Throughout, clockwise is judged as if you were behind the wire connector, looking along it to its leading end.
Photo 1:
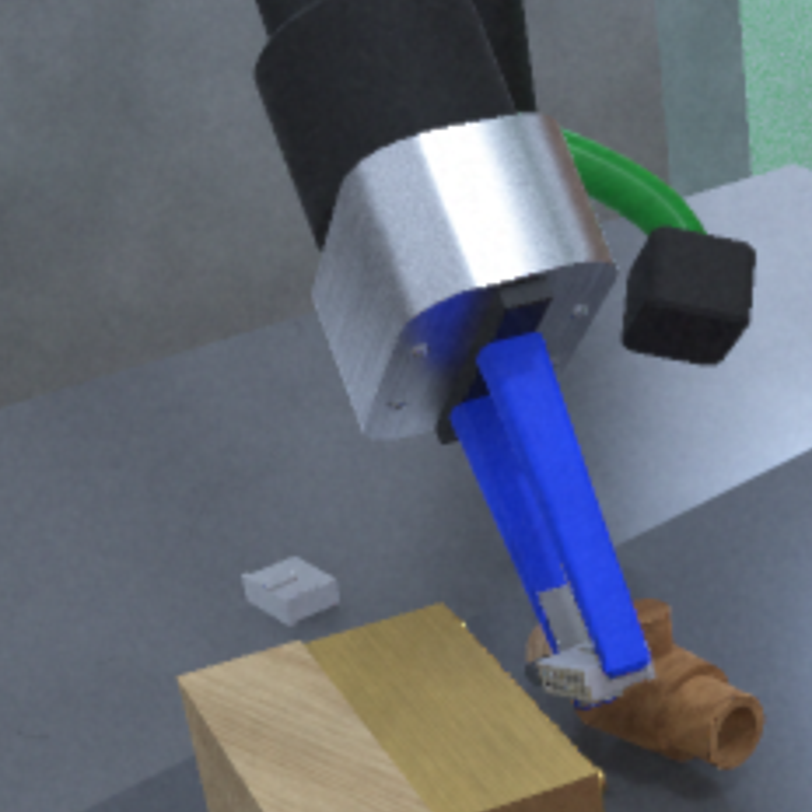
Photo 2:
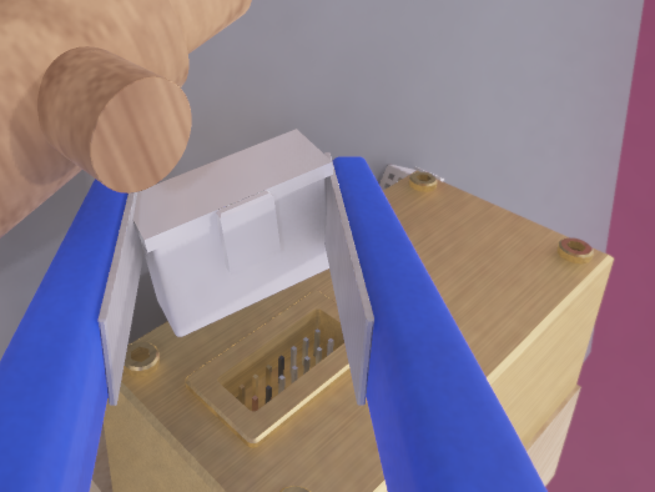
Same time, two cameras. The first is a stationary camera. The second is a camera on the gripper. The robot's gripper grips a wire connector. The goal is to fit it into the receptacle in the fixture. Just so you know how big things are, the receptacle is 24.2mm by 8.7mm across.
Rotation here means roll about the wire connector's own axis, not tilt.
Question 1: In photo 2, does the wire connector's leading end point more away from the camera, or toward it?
away
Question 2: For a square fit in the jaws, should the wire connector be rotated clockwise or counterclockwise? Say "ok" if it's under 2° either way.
clockwise
